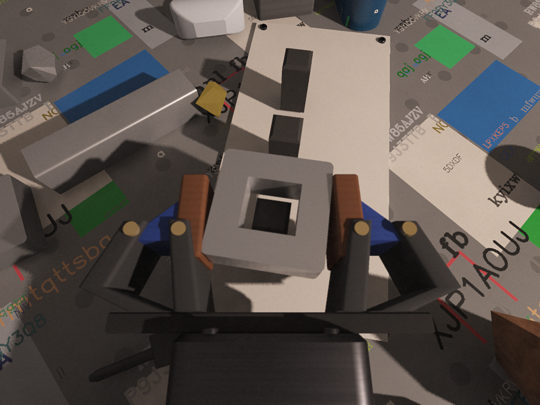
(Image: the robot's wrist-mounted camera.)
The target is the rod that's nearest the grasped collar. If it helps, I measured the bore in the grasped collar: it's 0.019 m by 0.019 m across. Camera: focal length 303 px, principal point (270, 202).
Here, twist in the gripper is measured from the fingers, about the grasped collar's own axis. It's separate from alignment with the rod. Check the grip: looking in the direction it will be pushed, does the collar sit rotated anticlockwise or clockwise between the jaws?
It sits rotated clockwise between the jaws.
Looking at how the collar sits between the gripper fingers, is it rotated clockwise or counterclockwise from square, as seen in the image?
Clockwise
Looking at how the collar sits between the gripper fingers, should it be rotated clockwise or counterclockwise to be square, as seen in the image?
Counterclockwise
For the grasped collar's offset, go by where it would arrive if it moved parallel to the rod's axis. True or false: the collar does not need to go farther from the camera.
False
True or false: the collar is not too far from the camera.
True
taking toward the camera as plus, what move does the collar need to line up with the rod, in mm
-2.2 mm
